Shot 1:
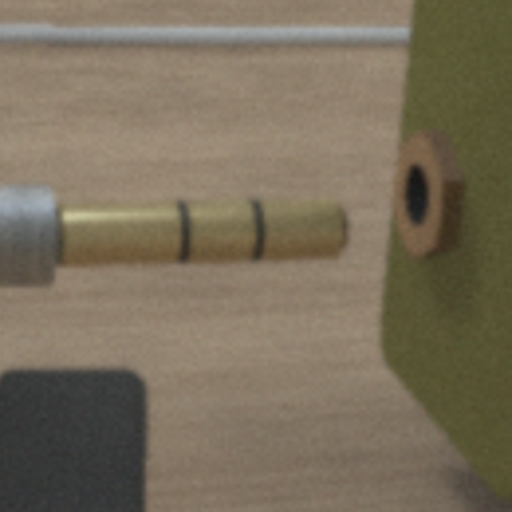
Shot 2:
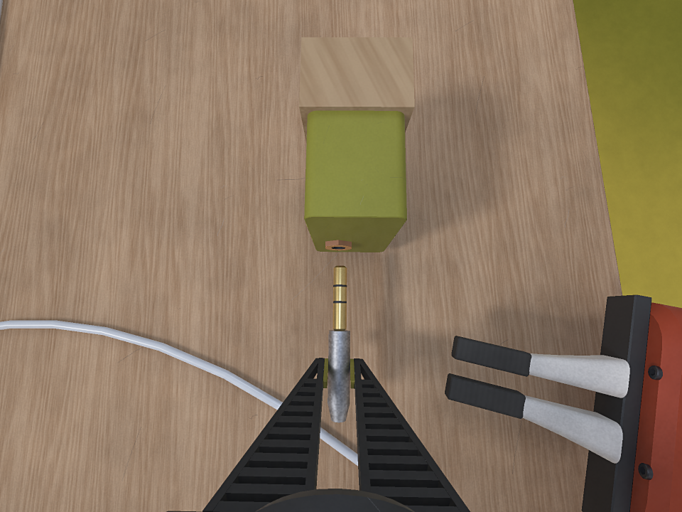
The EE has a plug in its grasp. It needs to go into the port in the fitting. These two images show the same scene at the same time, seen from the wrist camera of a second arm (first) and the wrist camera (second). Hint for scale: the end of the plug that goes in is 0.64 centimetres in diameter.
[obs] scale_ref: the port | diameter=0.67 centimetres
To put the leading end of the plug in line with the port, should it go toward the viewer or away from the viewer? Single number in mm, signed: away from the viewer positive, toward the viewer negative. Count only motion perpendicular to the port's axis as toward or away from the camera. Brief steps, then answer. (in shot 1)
Shot 1: leading end at (341, 228), port at (416, 195)
Shot 2: leading end at (340, 266), port at (338, 247)
Let g be the gap along the axis, d the offset away from shot 1's camera, and s the offset downward in shot 1
s ≈ 3.3 mm
In shot 1 it looks 7.6 mm out along the axis: 0.92 g + 0.38 d = 7.6
In shot 2 it looks 1.0 mm across the axis (right is positive): -0.94 d + 0.34 s = 1.0
Solving: g = 8.2 mm, d = 0.1 mm
Final answer: -0.1

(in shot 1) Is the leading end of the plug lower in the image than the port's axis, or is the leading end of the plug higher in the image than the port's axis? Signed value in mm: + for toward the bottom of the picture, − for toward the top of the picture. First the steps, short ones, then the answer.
Leading end at (341, 228), port at (416, 195)
Gap along the axis ≈ 8.2 mm
Pushed straight in, it lands at (417, 226)
Its miss has a component of 31.6 px toward the bottom of the picture
Scale that way ≈ 9.71 px/mm
Offset = 31.6 / 9.71 = 3.3 mm
Final answer: 3.3

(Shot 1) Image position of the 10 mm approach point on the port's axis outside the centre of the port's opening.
(324, 197)

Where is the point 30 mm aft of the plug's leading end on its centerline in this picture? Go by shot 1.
(49, 235)

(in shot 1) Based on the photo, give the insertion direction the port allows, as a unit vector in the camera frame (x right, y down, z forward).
[0.98, -0.02, 0.19]

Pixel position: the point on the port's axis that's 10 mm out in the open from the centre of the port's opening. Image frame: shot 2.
(338, 269)

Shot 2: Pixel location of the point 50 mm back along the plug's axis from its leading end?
(339, 376)

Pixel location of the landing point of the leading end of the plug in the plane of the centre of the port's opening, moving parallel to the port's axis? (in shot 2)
(340, 249)

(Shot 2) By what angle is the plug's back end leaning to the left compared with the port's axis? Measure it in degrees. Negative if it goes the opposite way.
0

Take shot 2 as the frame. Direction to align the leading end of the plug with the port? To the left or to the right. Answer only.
Left
